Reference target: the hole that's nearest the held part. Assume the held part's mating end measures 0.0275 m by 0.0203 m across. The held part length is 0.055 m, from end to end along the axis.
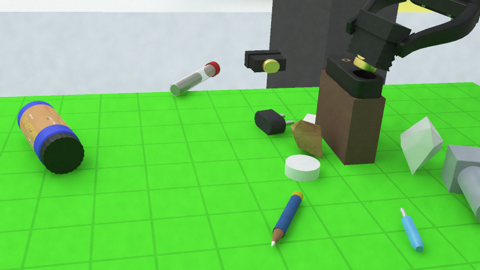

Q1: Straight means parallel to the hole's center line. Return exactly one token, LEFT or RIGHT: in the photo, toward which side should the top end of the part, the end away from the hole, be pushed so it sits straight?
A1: LEFT
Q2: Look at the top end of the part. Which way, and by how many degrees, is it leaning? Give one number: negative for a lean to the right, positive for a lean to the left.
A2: -15°
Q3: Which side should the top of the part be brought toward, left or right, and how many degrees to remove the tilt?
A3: Left, 15°
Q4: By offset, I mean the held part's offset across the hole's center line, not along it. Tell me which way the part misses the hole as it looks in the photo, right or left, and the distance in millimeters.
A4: Left, 2 millimeters
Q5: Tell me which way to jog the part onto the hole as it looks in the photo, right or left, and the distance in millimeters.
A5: Right, 2 millimeters
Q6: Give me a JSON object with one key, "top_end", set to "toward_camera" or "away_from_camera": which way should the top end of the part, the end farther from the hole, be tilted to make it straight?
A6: {"top_end": "toward_camera"}
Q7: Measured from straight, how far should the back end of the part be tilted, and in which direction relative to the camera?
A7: 8°, toward the camera
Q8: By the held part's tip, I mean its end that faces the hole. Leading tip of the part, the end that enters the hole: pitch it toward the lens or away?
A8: Away
